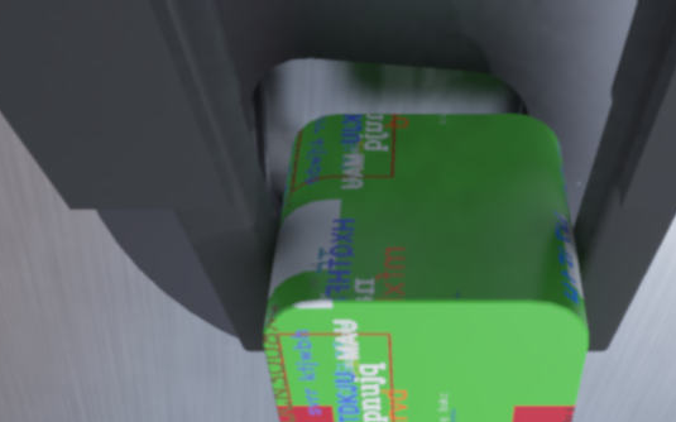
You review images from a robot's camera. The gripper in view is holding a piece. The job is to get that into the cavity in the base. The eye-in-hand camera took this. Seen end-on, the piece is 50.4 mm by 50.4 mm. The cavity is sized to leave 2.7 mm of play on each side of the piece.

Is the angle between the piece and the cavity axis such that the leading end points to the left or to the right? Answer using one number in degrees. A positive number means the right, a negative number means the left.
-1

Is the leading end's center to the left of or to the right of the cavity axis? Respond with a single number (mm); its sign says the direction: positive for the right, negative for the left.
8.3

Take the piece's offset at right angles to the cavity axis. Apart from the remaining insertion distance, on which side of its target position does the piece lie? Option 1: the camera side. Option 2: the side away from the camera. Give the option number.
1

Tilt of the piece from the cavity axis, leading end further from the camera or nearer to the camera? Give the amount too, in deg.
1° nearer

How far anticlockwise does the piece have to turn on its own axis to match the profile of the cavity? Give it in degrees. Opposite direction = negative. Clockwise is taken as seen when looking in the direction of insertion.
-4

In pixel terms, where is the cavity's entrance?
(387, 184)

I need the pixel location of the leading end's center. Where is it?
(425, 220)

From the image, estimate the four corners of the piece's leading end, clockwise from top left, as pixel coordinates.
(285, 112), (566, 112), (539, 307), (312, 307)

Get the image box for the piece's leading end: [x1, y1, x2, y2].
[285, 112, 566, 307]

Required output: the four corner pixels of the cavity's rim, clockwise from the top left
(245, 53), (540, 76), (499, 288), (262, 272)

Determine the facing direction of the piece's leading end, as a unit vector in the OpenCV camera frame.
[0.00, -0.78, 0.63]

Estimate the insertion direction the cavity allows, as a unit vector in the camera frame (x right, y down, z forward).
[0.02, -0.76, 0.65]

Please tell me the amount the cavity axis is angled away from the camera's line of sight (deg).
38

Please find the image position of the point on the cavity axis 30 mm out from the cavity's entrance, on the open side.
(380, 282)

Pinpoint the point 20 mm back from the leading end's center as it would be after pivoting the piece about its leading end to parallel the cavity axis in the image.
(424, 289)

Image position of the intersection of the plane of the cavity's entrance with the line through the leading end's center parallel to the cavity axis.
(426, 177)
